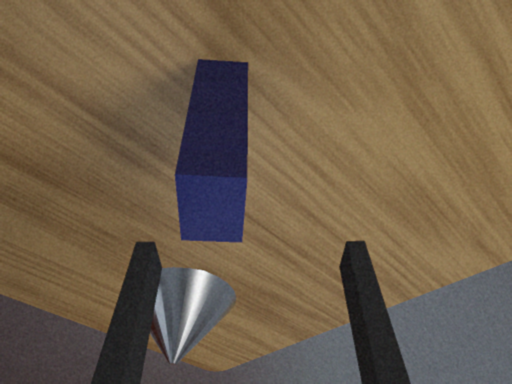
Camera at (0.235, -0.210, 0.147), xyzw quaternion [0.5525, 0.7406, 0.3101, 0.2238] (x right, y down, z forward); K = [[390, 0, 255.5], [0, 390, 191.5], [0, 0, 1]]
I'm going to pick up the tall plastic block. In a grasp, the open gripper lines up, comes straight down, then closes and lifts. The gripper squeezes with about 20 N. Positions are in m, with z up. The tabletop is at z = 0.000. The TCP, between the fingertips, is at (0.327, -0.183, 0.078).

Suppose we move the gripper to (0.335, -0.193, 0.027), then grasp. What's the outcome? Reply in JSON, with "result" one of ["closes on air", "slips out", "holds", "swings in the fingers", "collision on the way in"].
{"result": "holds"}
